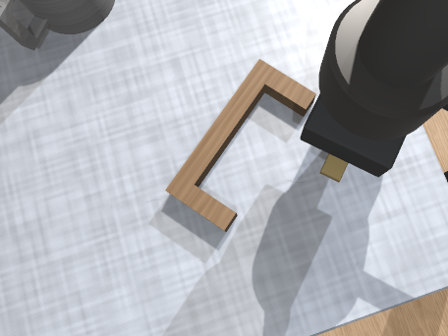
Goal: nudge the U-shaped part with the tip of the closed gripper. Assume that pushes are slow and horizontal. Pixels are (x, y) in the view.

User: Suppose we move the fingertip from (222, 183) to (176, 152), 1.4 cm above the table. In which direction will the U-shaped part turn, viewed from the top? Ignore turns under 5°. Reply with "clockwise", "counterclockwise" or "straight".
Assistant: clockwise
